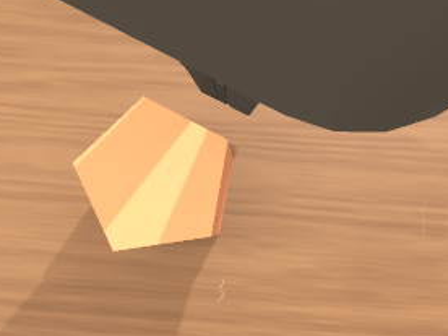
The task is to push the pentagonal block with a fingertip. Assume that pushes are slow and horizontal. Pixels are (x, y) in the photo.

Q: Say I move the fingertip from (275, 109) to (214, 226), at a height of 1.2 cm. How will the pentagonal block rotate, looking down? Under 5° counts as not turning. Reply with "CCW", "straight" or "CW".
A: CW
